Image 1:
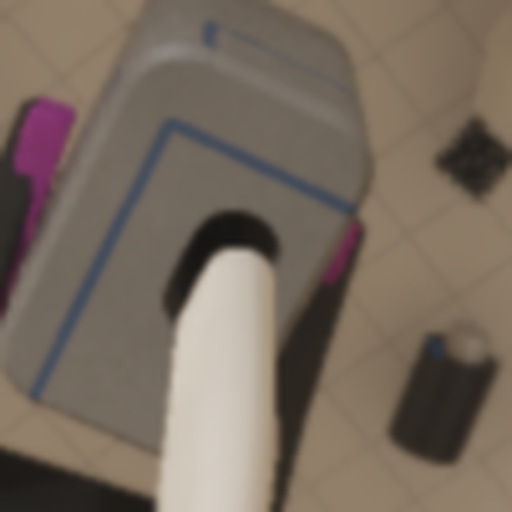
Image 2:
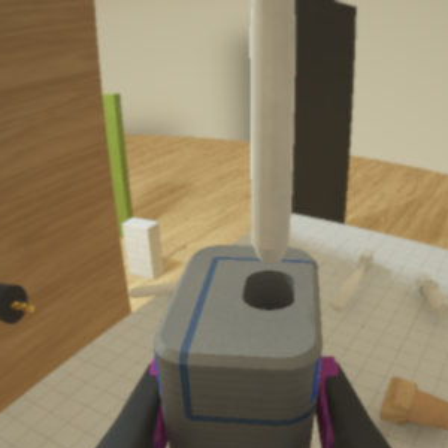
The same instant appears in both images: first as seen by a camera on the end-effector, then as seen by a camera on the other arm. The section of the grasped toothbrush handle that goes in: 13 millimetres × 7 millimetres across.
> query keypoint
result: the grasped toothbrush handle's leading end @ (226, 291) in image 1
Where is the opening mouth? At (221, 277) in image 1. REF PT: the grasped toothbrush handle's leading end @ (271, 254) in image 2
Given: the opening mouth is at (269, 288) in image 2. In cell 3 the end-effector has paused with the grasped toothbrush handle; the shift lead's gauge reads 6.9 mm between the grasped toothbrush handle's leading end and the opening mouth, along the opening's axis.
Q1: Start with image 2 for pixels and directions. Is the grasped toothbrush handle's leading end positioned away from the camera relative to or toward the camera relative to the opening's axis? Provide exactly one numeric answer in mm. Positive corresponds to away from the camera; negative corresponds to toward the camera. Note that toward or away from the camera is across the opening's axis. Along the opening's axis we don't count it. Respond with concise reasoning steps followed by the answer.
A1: Image 2: leading end at (271, 254), opening at (269, 288)
Image 1: leading end at (226, 291), opening at (221, 277)
Let g be the gap along the axis, d the offset away from image 2's camera, and s the offset to the right in image 2
s ≈ 0.1 mm
In image 2 it looks 6.6 mm out along the axis: 0.88 g + 0.48 d = 6.6
In image 1 it looks 1.5 mm out along the axis: 0.36 g - 0.87 d + 0.34 s = 1.5
Solving: g = 6.9 mm, d = 1.2 mm
Answer: +1.2
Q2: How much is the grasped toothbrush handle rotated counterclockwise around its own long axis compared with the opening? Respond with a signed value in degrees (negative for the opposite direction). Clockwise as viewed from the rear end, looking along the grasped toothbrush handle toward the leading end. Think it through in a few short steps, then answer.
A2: Across its leading end, its midline runs from (260, 254) to (282, 255)
Matched to the opening, that would run from (260, 254) to (282, 255)
So it's rolled about 0°
Answer: 0
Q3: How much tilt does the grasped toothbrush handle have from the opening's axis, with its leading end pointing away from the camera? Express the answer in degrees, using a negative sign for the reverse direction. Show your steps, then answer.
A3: If it were straight, the grasped toothbrush handle would be seen about 65° from end-on
It's seen about 65° from end-on
Its rear end leans 65 - 65 = 0°
Answer: 0
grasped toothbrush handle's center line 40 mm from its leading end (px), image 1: (216, 472)
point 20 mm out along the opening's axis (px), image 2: (271, 191)
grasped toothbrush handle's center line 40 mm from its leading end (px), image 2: (273, 39)
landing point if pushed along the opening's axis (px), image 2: (270, 286)
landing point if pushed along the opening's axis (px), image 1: (227, 268)
